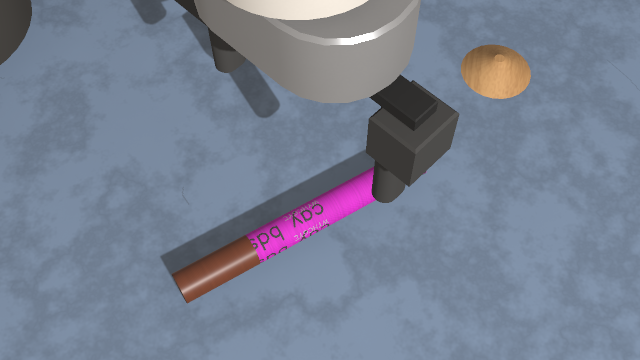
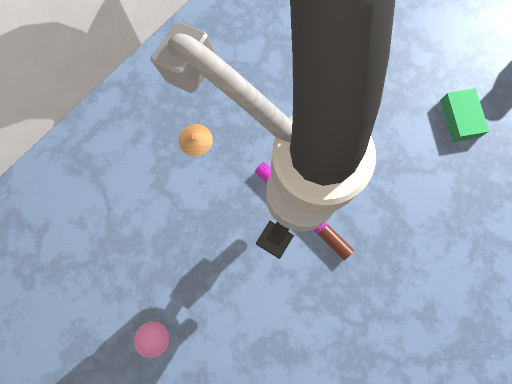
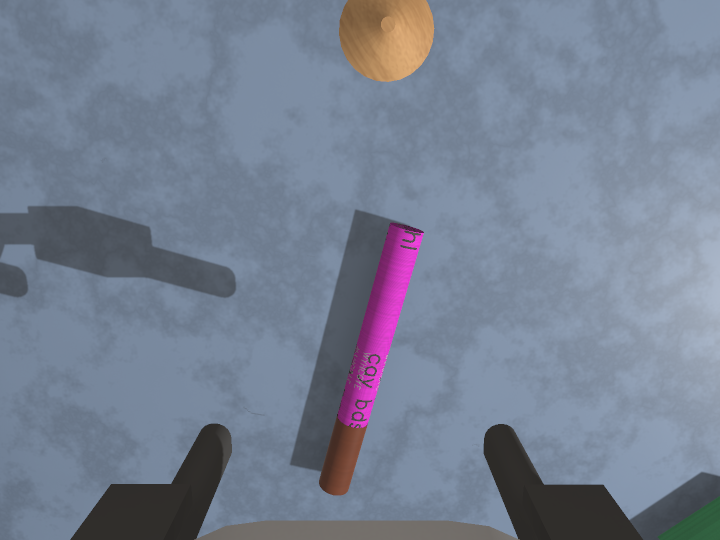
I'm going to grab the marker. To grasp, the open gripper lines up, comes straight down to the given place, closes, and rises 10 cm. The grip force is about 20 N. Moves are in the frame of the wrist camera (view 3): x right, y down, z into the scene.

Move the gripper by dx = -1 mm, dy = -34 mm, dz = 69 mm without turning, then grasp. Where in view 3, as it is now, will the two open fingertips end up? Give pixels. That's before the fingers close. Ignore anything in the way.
(267, 319) and (443, 320)

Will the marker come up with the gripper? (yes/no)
yes

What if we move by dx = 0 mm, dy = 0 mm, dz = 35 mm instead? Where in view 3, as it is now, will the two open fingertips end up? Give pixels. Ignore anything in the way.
(255, 411) and (461, 411)

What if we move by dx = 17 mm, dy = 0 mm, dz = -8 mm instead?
(279, 451) and (543, 452)

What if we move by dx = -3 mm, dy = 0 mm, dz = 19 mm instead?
(237, 424) and (461, 424)

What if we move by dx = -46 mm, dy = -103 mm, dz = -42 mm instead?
(0, 85) and (339, 86)
